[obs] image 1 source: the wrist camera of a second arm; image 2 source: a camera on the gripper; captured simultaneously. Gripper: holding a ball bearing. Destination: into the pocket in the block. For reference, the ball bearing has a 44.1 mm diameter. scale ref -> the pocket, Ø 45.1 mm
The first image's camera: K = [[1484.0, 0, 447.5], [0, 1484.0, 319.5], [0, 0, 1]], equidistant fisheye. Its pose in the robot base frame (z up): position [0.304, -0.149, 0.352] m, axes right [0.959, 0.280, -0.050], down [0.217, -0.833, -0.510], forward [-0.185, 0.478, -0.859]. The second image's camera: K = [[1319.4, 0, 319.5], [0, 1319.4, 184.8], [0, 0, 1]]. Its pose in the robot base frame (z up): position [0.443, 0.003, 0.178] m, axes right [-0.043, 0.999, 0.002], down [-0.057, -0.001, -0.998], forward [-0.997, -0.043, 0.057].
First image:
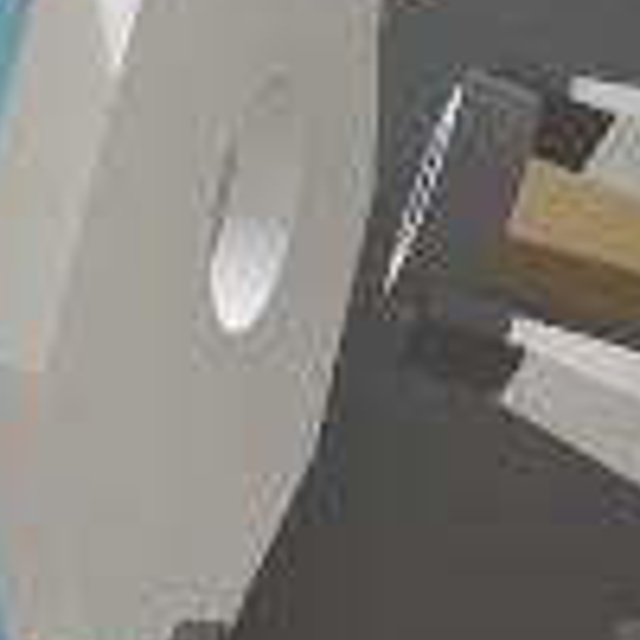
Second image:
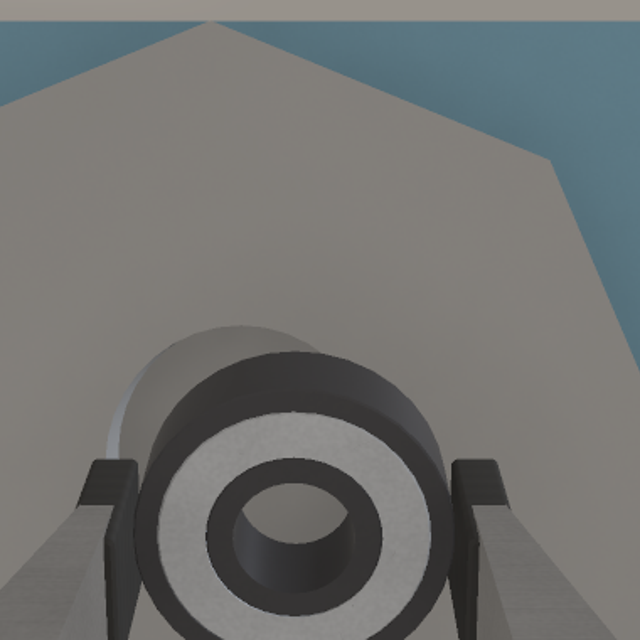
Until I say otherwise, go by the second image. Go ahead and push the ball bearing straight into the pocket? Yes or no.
No. Tilt the ball bearing's tail end 18 deg up in the image, pivoting on its leading end. Shift the ball bearing 10.0 mm left. Then slide it straight in.
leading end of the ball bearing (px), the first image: (423, 187)
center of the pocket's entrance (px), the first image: (259, 205)
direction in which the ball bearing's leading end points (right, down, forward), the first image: [-0.94, -0.33, -0.11]
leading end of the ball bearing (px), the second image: (295, 492)
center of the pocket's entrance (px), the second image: (240, 461)
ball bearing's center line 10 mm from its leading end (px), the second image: (294, 526)
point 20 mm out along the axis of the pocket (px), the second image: (231, 481)
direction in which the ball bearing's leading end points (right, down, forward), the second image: [0.00, -0.25, 0.97]
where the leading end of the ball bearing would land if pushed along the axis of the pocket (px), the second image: (300, 463)
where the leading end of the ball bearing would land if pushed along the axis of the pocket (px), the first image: (277, 161)
